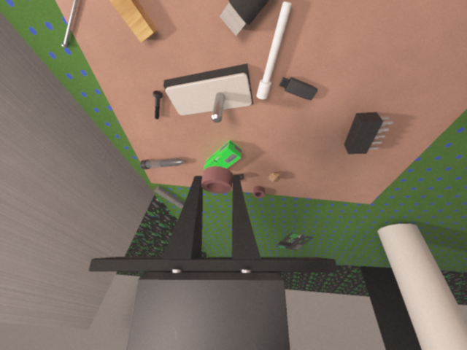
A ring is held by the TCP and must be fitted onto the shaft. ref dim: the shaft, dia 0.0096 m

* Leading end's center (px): (218, 173)
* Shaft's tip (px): (216, 120)
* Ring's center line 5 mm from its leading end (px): (217, 180)
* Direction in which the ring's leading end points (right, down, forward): [0.08, -0.87, 0.49]
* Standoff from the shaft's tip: 64.4 mm
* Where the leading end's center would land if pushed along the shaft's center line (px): (227, 108)
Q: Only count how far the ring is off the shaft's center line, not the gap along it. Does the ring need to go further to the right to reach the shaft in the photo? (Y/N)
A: N
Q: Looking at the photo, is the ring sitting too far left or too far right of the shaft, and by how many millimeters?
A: Too far right, 8.0 mm
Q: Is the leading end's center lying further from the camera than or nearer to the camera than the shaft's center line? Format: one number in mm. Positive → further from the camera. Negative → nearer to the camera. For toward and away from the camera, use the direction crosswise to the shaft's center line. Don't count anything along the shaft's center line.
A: -15.2
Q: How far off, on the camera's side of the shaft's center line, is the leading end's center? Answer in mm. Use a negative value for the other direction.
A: 15.2
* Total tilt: 2°
